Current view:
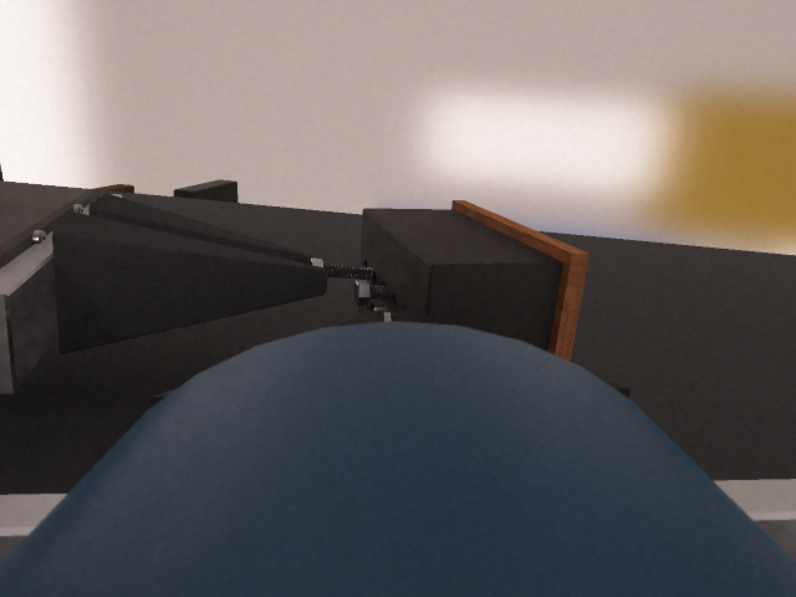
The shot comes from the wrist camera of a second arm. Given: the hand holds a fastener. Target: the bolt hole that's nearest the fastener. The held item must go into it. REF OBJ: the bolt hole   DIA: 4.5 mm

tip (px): (371, 273)
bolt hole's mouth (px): (373, 280)
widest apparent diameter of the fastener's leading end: 13 px
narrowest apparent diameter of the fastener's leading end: 3 px
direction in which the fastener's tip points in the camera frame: [0.95, 0.04, 0.30]
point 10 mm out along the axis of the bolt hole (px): (340, 281)
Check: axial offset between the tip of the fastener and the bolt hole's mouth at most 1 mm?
yes
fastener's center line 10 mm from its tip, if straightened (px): (338, 274)
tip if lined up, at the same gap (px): (372, 280)
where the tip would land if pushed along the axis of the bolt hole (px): (372, 273)
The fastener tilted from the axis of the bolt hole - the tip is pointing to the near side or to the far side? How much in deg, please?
1.4° to the far side
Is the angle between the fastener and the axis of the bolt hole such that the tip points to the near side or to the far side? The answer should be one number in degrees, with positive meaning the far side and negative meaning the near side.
1.4
